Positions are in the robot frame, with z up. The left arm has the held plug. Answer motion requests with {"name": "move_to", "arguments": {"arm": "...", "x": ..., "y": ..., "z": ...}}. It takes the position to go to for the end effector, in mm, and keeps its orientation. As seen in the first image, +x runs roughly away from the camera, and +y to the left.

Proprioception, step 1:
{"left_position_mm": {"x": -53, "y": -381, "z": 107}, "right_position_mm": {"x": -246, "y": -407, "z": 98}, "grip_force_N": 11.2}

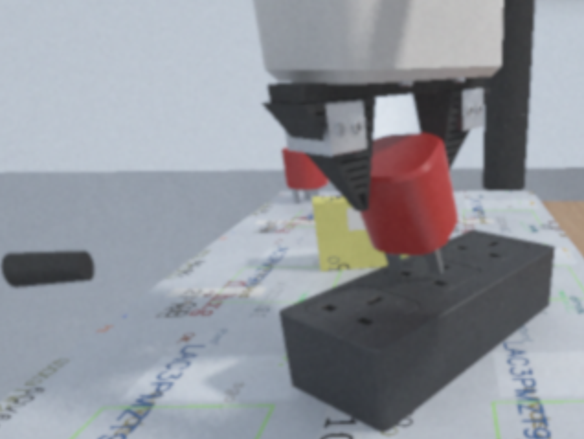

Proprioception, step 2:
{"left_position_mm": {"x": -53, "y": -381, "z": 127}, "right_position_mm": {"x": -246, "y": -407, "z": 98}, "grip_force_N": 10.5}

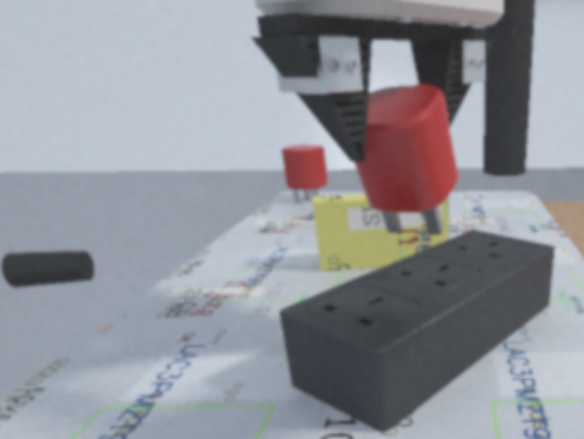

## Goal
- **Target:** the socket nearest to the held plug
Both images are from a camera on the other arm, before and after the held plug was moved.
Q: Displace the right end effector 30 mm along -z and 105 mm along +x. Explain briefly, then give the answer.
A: Now at {"x": -246, "y": -407, "z": 98}
Move by {"x": 105, "y": 0, "z": -30}
x: -246 + 105 = -141
y: -407 + 0 = -407
z: 98 - 30 = 68
Answer: {"name": "move_to", "arguments": {"arm": "right", "x": -141, "y": -407, "z": 68}}

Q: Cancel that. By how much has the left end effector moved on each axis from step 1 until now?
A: {"x": 0, "y": 0, "z": 20}

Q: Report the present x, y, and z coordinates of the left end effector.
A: {"x": -53, "y": -381, "z": 127}
